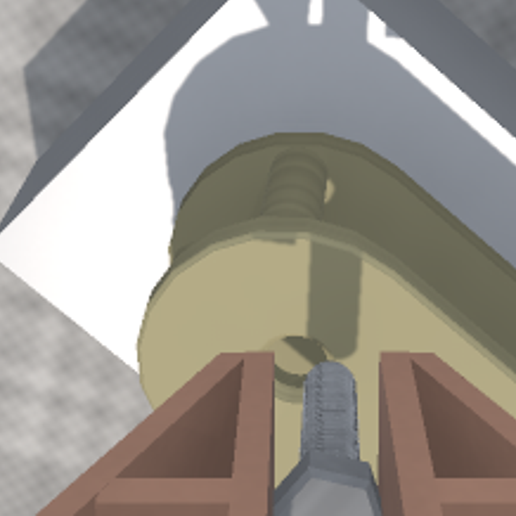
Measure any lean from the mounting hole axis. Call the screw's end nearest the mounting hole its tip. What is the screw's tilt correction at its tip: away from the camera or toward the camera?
The tip needs 19° toward the camera.
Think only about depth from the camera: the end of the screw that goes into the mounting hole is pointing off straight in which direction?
Away from the camera
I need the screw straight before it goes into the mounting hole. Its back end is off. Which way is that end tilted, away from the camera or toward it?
Toward the camera.
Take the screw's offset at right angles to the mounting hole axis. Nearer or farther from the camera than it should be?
nearer
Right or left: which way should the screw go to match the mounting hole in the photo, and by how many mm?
Left, 2.8 mm
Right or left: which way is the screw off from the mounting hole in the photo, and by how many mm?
Right, 2.8 mm
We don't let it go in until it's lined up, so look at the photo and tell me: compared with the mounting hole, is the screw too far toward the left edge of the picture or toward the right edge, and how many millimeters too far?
Toward the right edge, 2.8 mm
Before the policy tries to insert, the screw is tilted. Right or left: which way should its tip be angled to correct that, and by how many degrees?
Right, 2 degrees
